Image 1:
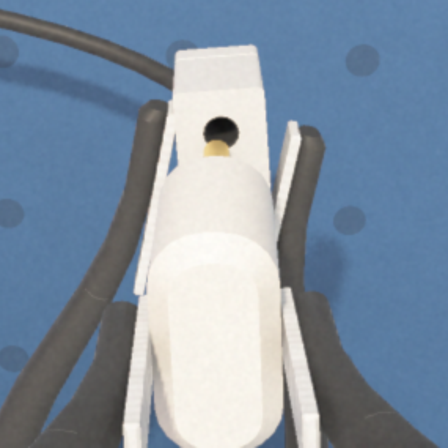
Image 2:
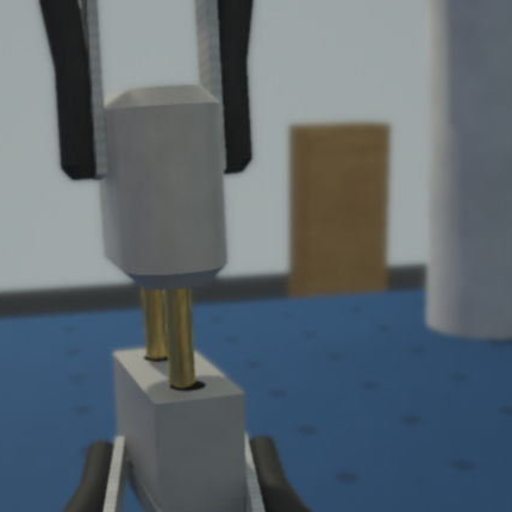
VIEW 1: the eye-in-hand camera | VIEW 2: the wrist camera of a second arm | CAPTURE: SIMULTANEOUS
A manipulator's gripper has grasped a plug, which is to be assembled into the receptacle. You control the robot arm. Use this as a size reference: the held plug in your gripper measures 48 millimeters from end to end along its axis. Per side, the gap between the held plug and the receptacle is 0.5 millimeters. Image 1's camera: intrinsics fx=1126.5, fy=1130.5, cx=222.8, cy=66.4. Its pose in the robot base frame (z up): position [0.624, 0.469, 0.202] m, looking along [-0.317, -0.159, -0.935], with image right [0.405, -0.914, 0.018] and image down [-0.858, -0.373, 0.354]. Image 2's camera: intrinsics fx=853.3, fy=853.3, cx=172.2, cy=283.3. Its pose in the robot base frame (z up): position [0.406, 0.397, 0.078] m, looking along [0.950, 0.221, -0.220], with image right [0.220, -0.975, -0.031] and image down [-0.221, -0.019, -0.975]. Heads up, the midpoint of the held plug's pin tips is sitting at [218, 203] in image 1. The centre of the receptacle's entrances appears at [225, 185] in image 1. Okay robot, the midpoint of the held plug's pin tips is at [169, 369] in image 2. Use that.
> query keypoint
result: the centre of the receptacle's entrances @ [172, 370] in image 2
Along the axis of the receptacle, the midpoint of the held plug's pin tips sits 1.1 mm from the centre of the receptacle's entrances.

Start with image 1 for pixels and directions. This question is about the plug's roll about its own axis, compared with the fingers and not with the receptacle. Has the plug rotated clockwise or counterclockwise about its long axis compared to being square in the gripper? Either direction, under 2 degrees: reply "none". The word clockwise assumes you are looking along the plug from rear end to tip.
none
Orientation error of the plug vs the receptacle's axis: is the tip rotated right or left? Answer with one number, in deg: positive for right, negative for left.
1
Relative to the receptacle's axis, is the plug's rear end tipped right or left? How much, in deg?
Left, 1 degree
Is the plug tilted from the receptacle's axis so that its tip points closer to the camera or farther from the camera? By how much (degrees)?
0 degrees
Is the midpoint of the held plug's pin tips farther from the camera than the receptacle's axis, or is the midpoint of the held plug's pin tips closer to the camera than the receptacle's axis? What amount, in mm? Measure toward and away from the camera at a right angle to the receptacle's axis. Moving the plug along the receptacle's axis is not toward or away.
Farther, 3 mm
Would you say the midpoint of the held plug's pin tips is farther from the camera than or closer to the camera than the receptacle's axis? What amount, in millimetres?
Farther, 3 mm
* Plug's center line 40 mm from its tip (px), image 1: [216, 328]
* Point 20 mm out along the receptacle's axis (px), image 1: [228, 239]
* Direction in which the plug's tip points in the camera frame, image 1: [0.00, -0.31, 0.95]
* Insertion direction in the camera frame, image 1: [-0.02, -0.32, 0.95]
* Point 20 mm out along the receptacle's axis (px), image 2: [168, 259]
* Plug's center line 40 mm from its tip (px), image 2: [154, 137]
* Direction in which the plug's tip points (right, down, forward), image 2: [0.06, 0.98, 0.18]
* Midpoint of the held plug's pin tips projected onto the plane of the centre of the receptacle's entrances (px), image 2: [169, 375]
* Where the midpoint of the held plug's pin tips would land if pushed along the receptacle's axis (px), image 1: [218, 200]
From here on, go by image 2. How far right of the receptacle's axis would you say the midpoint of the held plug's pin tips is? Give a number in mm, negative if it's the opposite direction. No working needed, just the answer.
-1
